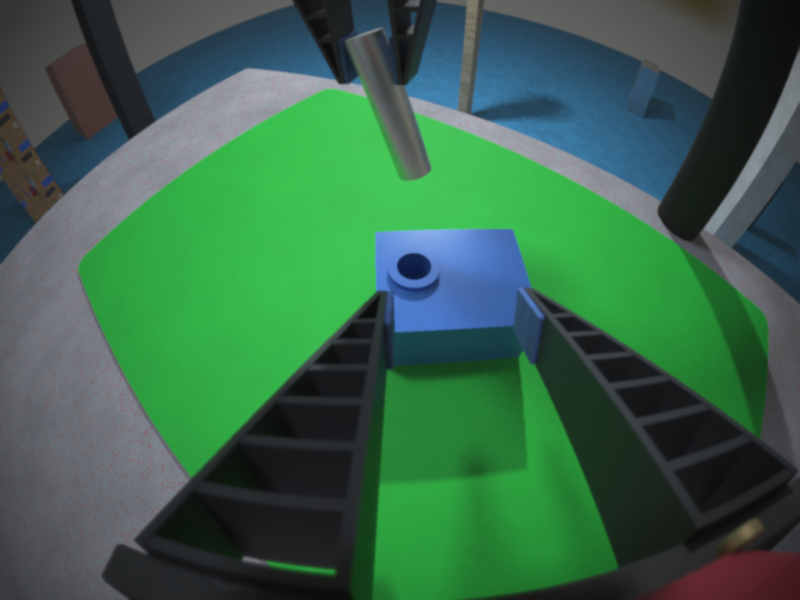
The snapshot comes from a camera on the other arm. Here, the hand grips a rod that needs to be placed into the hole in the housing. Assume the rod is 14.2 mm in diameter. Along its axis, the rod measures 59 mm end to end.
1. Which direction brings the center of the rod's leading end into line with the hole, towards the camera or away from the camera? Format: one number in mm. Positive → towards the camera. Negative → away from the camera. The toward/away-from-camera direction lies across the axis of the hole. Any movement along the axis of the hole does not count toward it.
5

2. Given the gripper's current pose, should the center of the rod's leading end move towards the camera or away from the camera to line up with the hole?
towards

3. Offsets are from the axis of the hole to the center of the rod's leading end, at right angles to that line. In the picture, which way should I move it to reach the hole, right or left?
right

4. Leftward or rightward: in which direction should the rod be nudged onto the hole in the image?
Rightward

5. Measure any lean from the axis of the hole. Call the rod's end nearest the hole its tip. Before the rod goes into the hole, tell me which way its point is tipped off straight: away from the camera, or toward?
Toward

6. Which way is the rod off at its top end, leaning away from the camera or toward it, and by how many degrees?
Away from the camera, 7°

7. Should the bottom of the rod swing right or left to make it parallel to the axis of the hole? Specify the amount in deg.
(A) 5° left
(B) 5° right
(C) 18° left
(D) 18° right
C

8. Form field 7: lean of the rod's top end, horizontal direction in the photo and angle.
Left, 18°
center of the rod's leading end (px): (415, 171)
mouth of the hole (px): (414, 266)
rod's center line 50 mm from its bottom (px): (372, 57)
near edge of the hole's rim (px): (413, 280)
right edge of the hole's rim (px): (431, 266)
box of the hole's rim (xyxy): [396, 252, 431, 279]
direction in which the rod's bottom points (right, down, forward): [0.31, 0.62, 0.72]
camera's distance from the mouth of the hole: 18.3 cm
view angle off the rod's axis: 63°

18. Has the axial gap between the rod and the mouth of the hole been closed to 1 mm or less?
no
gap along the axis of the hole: 56 mm
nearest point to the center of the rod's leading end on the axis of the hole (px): (417, 179)
